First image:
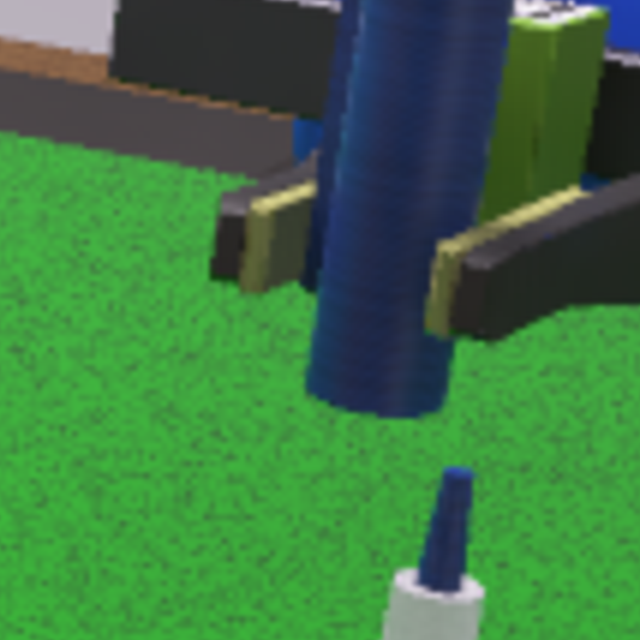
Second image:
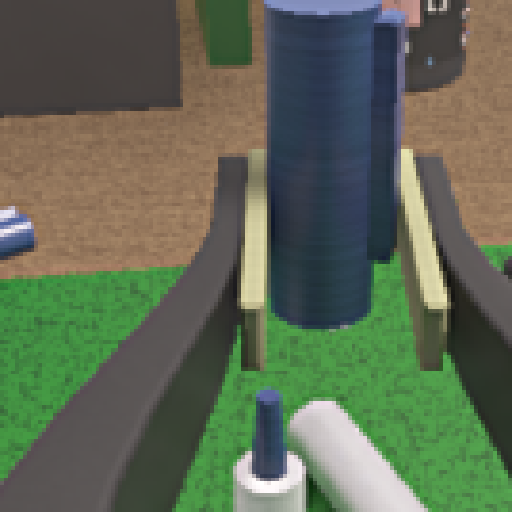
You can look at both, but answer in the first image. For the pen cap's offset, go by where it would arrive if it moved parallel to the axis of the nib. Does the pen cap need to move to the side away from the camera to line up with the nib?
Yes
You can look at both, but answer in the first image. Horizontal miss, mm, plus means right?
-8 mm
